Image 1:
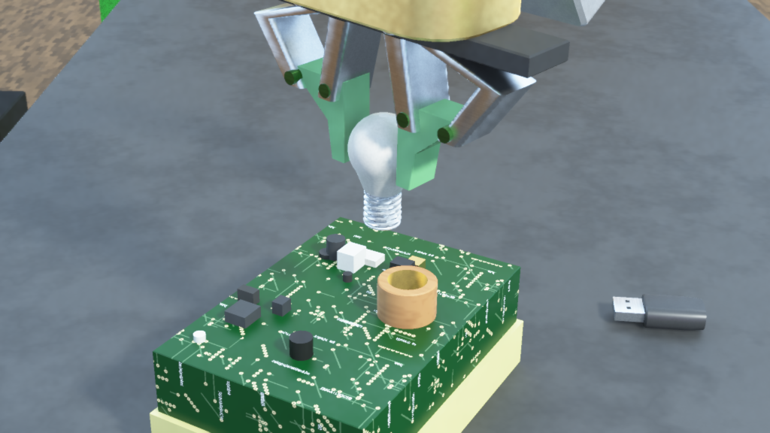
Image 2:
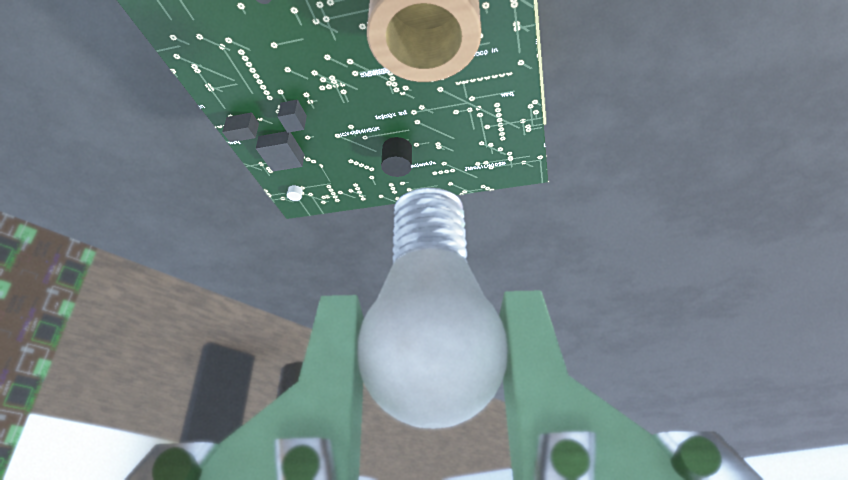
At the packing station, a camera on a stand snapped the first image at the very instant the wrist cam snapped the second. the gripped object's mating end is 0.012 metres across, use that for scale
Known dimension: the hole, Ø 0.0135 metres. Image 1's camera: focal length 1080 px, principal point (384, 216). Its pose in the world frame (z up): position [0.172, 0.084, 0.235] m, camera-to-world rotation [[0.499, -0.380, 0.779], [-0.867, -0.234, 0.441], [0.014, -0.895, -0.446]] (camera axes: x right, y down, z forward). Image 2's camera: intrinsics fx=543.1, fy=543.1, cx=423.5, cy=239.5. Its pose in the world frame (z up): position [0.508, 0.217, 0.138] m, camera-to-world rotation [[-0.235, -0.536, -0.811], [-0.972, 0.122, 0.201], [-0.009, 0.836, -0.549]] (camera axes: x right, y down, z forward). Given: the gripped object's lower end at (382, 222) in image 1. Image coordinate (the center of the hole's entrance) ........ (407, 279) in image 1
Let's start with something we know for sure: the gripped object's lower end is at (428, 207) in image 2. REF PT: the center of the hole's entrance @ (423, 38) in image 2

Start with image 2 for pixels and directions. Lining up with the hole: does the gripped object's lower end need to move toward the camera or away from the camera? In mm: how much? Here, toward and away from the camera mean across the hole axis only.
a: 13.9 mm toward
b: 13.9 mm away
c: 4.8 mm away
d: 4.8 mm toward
a
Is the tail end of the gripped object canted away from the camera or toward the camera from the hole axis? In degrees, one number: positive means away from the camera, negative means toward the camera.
1
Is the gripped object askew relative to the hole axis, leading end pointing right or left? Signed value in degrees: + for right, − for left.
-1
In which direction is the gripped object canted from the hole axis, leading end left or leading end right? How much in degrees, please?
Left, 1 degree
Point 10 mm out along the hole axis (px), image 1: (408, 253)
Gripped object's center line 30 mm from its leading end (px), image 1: (383, 134)
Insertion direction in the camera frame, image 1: [-0.01, 0.89, 0.45]
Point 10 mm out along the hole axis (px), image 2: (423, 75)
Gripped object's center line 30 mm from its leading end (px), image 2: (433, 379)
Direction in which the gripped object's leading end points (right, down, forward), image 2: [-0.02, -0.85, 0.53]
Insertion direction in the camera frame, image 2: [0.01, -0.84, 0.55]
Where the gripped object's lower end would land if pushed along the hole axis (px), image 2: (429, 98)
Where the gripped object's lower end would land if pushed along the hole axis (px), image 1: (381, 295)
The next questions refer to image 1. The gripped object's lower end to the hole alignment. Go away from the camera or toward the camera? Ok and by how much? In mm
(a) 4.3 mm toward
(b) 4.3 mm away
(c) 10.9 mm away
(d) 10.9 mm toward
c
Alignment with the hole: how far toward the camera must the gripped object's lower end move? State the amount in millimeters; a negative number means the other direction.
-10.9
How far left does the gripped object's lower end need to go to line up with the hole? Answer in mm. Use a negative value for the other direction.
-8.6
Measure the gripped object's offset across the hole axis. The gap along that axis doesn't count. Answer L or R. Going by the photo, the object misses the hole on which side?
L
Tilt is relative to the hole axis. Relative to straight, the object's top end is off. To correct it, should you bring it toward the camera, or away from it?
away
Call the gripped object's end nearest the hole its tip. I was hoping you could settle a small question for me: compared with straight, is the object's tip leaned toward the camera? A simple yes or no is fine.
No
